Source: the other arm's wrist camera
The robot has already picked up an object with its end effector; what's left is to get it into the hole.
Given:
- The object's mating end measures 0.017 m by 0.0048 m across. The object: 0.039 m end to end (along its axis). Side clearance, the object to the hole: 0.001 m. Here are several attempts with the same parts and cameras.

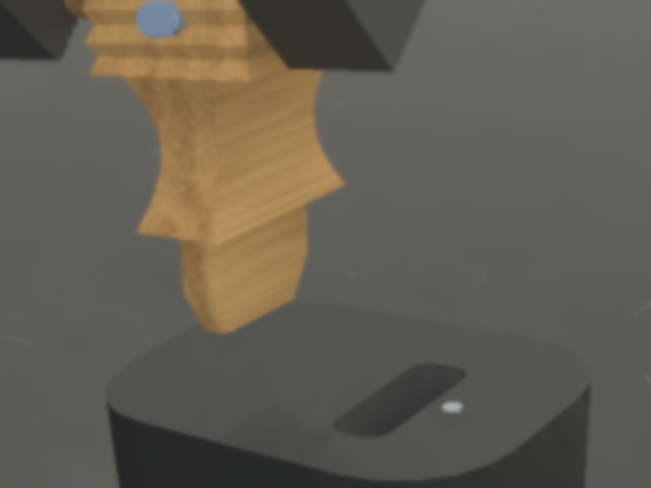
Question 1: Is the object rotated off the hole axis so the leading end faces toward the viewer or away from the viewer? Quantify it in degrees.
2° toward
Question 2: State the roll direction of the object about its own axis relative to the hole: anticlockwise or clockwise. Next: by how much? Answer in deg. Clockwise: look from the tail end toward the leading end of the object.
0°
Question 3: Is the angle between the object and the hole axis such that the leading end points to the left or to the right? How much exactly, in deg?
1° left

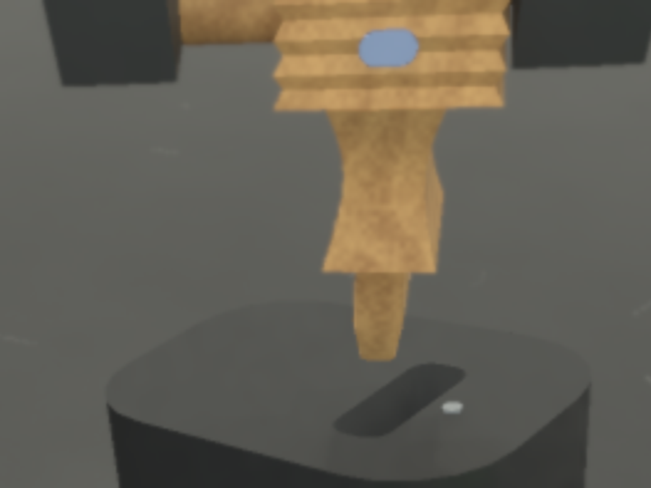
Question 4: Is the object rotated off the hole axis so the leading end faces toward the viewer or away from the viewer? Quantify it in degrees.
2° away
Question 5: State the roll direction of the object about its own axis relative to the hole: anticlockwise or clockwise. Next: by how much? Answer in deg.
29° anticlockwise
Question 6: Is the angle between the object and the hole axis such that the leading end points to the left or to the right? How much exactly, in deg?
4° left

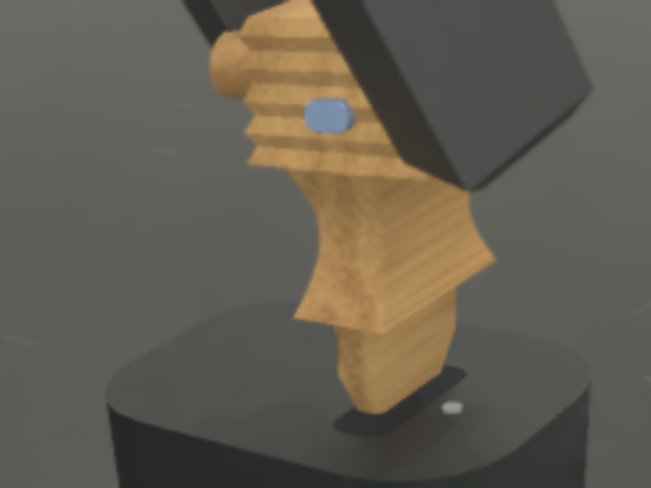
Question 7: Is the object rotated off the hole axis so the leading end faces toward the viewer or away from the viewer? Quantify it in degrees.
0°
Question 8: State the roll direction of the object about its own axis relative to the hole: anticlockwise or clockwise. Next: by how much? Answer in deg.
0°
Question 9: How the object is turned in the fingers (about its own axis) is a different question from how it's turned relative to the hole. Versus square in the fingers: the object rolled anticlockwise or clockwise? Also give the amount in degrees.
30° anticlockwise
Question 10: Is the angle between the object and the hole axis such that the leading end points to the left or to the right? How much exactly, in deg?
0°

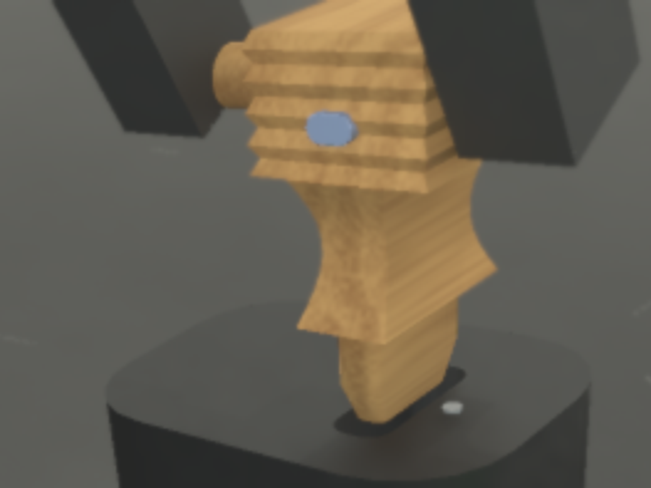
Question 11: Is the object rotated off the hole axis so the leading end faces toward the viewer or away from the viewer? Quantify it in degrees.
0°
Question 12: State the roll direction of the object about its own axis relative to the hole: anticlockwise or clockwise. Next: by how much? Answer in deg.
0°
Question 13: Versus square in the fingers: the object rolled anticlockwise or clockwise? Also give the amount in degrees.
0°
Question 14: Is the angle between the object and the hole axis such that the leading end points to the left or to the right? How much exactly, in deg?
0°

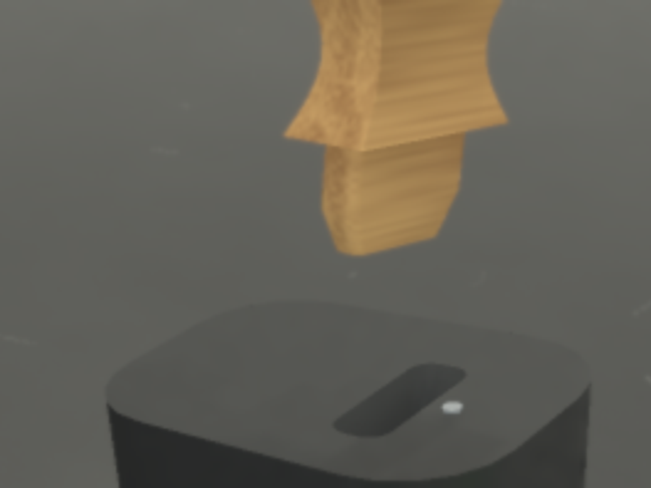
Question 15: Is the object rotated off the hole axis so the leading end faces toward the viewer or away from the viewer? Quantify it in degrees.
5° toward
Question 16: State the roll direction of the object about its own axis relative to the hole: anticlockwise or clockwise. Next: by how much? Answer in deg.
9° clockwise
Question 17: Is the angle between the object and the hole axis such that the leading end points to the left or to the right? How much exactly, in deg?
7° left

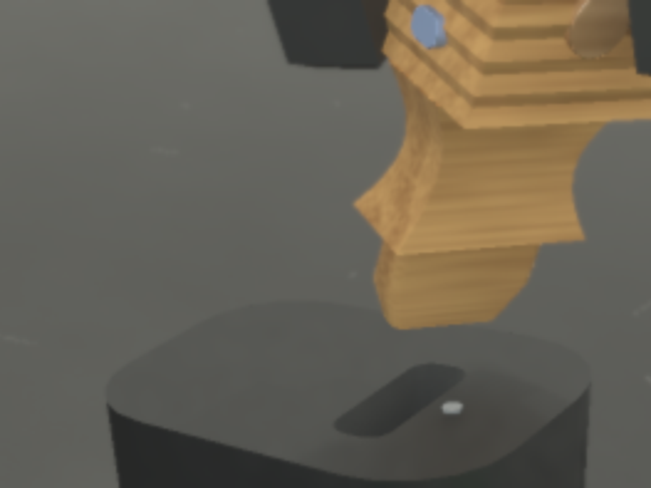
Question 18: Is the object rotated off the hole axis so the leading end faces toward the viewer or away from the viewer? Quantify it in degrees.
9° away
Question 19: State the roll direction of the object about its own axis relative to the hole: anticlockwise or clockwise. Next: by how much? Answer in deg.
31° clockwise
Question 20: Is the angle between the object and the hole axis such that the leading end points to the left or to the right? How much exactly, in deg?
15° left

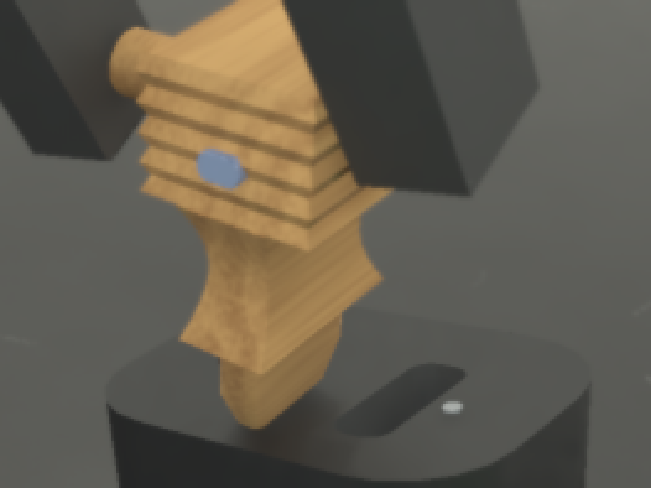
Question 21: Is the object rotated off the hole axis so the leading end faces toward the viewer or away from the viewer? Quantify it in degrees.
11° away
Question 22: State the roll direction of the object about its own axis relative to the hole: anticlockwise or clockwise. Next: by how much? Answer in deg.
0°
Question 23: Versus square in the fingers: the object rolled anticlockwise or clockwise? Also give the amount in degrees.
1° clockwise
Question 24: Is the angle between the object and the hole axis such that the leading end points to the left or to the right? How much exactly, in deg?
6° left

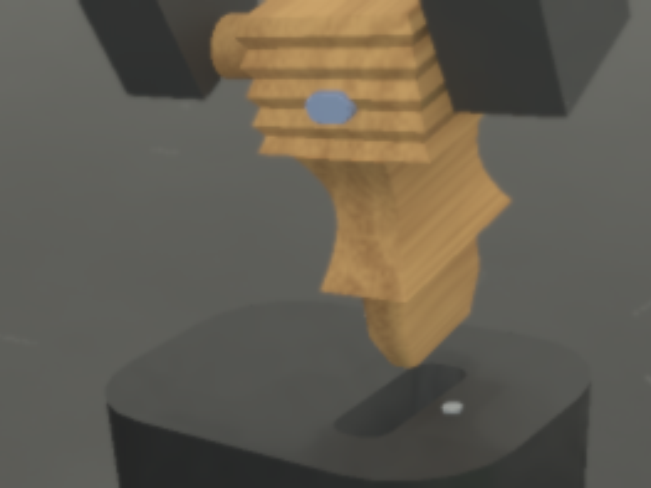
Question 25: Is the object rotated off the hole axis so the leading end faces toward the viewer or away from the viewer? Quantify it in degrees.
8° away
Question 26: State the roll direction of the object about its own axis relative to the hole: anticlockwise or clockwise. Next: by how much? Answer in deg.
0°
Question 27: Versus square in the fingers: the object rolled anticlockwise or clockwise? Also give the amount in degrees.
0°
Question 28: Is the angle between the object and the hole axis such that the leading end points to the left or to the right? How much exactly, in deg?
7° right
